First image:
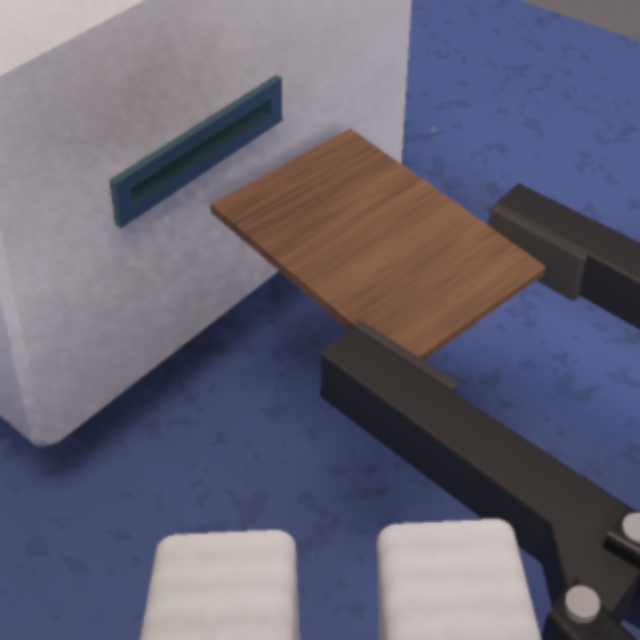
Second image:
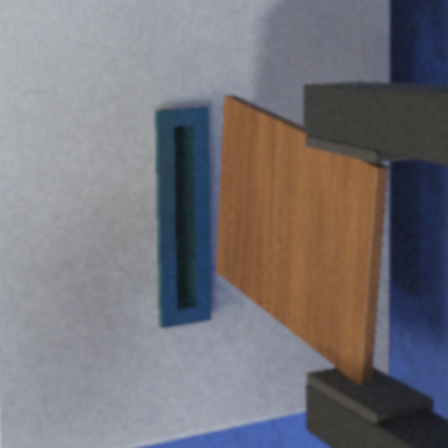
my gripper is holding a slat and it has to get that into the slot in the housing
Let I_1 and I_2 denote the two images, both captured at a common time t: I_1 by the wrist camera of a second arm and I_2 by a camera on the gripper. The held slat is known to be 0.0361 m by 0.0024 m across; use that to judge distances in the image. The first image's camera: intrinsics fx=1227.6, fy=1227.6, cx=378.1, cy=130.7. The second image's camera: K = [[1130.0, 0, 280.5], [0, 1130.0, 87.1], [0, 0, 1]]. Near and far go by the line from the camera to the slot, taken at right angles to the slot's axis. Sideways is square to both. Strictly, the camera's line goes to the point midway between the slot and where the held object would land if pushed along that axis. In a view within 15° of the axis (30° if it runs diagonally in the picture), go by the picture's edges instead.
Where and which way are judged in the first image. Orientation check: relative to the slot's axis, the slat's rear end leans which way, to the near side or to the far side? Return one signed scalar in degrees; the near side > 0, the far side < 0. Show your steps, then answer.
If it were straight, the slat would be seen about 58° from end-on
It's seen about 54° from end-on
Its rear end leans 58 - 54 = 4° to the near side, so its leading end points to the far side
So: 4
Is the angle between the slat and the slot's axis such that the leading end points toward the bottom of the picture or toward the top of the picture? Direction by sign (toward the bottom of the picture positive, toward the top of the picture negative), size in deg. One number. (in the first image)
-6
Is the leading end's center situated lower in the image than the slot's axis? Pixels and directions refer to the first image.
No
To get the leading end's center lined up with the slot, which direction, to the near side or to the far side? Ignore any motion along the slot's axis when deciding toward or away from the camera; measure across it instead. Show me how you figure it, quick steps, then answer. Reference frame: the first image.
The first image: leading end at [282, 168], slot at [205, 150]
The second image: leading end at [224, 184], slot at [185, 217]
Let g be the gap along the axis, d the offset away from the first image's camera, and s the offset downward in the first image
s ≈ -4.7 mm
In the first image it looks 15.0 mm out along the axis: 0.82 g + 0.58 d + 0.01 s = 15.0
In the second image it looks -9.0 mm across the axis (down is positive): -0.92 d + 0.39 s = -9.0
Solving: g = 12.8 mm, d = 7.8 mm
So: Near side
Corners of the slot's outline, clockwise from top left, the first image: [130, 188], [271, 98], [271, 115], [132, 206]
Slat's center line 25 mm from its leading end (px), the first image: [367, 234]
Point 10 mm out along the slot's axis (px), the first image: [241, 171]
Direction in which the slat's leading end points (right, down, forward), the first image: [-0.68, -0.48, 0.55]
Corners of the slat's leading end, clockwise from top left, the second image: [223, 95], [234, 94], [226, 270], [215, 271]
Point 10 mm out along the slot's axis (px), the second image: [205, 226]
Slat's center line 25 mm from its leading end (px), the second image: [286, 223]
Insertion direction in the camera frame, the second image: [-0.48, -0.07, 0.88]
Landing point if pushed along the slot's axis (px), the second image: [197, 175]
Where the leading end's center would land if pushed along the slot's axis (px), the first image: [236, 141]
